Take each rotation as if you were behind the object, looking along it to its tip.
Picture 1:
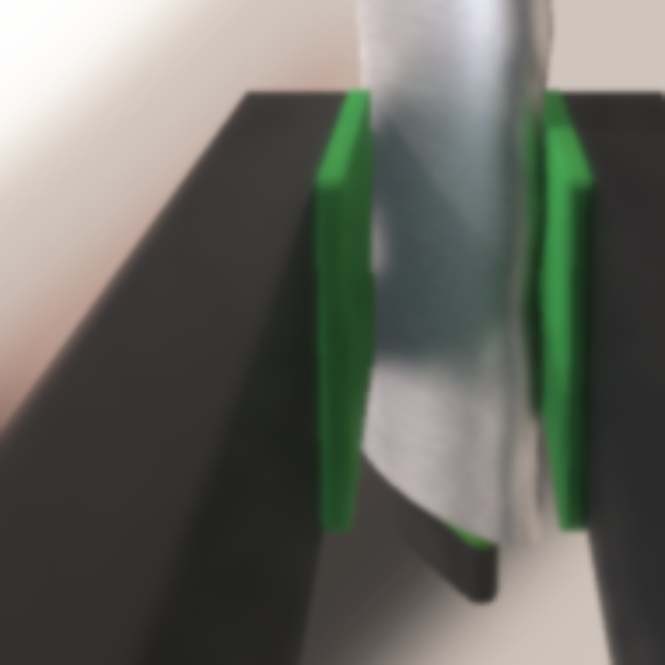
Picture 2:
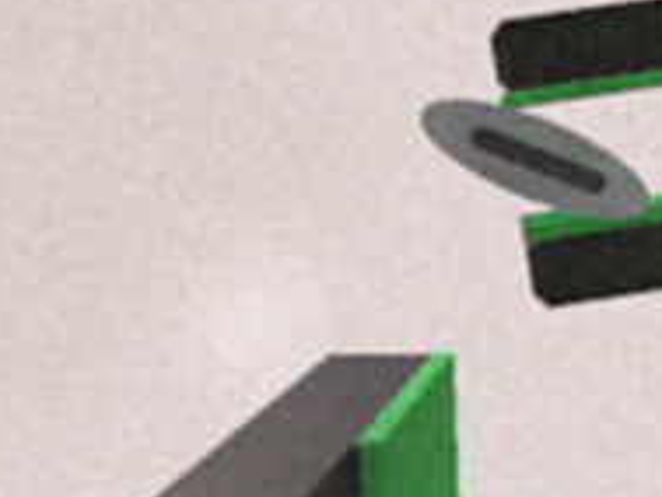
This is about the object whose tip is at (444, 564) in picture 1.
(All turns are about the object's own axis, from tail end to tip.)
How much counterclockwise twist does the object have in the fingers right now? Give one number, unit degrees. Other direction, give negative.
31

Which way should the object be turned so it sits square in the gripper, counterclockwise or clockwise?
Clockwise
